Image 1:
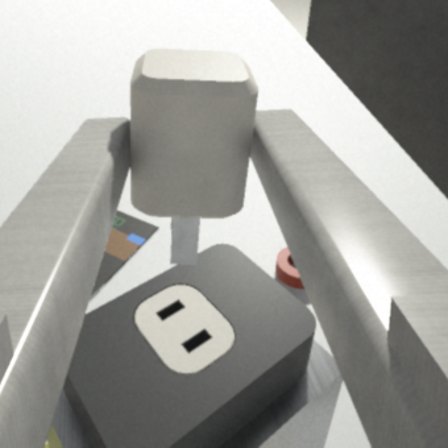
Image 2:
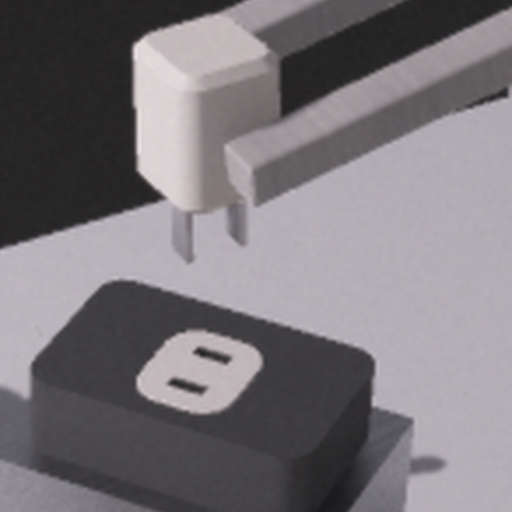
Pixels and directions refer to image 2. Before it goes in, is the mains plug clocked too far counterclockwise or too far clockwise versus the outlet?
clockwise

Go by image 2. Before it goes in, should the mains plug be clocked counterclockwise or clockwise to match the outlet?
counterclockwise

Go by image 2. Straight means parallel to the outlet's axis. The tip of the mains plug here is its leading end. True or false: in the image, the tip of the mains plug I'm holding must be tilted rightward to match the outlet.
False

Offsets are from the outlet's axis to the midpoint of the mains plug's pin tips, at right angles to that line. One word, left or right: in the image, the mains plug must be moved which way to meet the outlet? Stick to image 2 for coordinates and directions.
left

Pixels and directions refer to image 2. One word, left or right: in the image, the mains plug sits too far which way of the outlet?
right

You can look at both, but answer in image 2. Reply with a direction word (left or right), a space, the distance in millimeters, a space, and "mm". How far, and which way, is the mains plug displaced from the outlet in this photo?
right 1 mm
